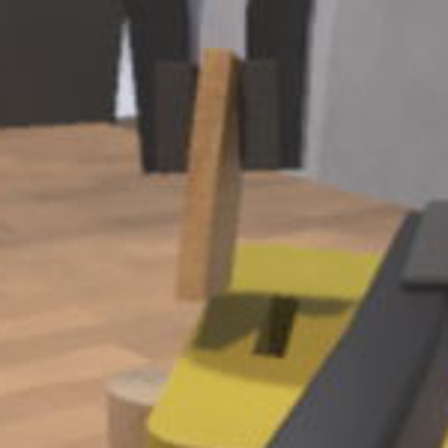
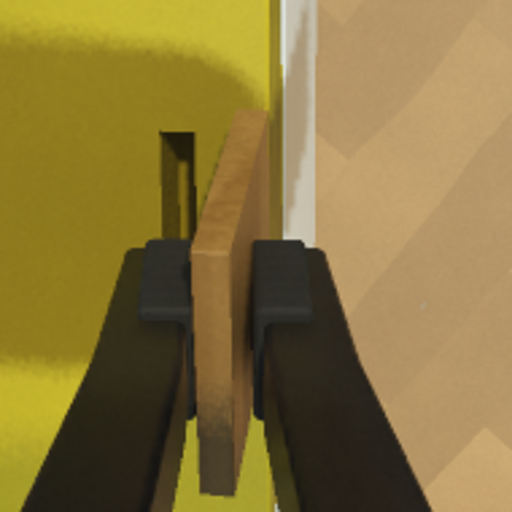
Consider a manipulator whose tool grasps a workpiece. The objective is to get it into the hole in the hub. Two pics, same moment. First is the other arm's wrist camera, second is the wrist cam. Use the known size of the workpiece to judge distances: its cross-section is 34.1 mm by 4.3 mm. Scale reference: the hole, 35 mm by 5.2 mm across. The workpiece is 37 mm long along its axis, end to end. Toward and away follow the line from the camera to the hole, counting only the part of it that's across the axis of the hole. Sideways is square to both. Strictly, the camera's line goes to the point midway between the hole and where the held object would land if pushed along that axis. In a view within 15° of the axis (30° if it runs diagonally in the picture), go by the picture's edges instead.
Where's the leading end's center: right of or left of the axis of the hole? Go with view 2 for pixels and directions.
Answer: right

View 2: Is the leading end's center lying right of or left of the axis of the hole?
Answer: right

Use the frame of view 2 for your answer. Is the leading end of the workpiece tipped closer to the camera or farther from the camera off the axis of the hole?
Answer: closer

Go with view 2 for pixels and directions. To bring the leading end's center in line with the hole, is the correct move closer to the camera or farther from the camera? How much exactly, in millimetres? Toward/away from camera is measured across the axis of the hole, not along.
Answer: farther, 10.6 mm

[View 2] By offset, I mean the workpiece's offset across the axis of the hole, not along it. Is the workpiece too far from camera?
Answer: No
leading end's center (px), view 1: (204,293)
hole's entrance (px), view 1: (278,324)
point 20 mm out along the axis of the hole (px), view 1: (288,205)
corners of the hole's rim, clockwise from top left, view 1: (272,294), (301,297), (284,358), (251,355)
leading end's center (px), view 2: (253,219)
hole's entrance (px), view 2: (179,247)
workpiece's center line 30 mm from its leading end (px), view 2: (222,344)
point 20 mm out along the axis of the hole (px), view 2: (153,296)
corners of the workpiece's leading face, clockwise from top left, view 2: (236,108), (268,109), (269,322), (240,320)
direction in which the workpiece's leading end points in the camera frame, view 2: [0.20, -0.45, 0.87]
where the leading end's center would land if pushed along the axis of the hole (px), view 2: (258,207)
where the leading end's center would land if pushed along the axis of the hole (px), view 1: (202,327)

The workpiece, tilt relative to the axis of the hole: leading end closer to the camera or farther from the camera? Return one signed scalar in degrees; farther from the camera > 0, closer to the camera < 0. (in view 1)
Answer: -11

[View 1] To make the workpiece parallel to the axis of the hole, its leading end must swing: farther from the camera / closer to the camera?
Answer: farther
